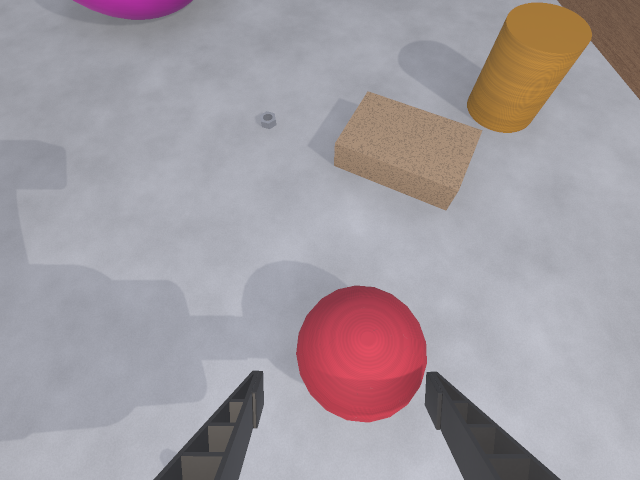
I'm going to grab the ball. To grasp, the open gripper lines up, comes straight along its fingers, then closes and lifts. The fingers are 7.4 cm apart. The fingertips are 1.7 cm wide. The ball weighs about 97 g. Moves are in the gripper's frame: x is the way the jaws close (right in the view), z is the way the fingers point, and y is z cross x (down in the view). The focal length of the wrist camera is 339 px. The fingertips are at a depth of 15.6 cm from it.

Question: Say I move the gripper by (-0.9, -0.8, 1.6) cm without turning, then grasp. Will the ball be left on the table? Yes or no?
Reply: Yes
